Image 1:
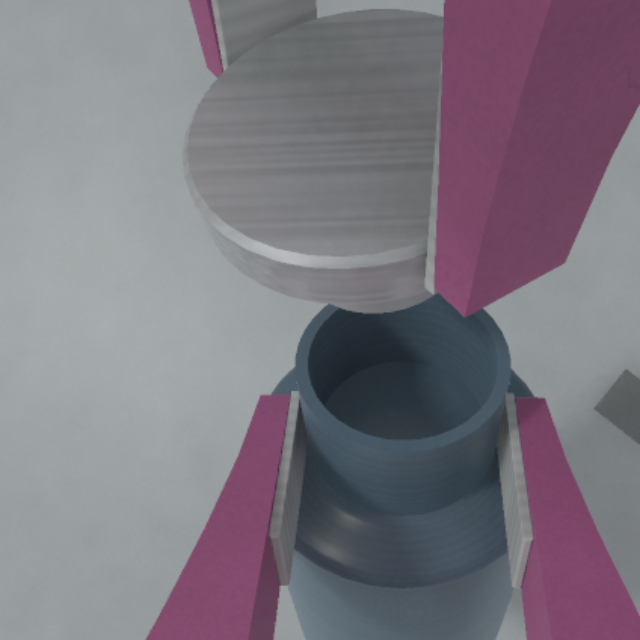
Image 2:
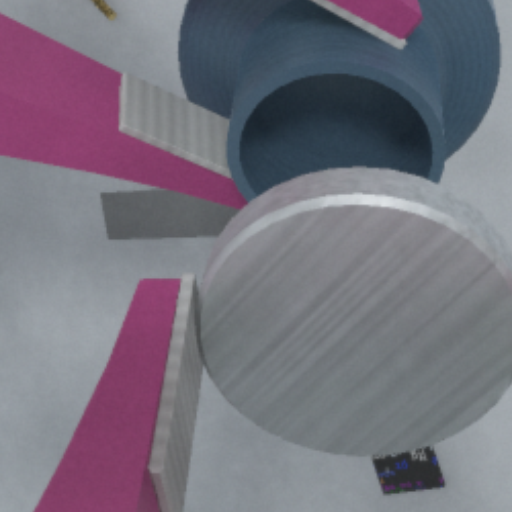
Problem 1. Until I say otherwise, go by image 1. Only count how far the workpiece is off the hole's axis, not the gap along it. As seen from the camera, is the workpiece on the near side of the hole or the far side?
far

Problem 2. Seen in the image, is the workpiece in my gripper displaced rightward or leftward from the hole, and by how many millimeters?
Leftward, 3.7 mm

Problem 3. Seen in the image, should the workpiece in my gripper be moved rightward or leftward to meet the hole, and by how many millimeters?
Rightward, 3.7 mm

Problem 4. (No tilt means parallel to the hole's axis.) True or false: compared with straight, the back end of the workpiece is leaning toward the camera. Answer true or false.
true

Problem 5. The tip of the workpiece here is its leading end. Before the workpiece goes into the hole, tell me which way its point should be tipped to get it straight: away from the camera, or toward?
Toward

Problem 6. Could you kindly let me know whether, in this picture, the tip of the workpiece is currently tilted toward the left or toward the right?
The tip is tilted toward the right.

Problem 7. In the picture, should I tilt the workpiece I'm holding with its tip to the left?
Yes
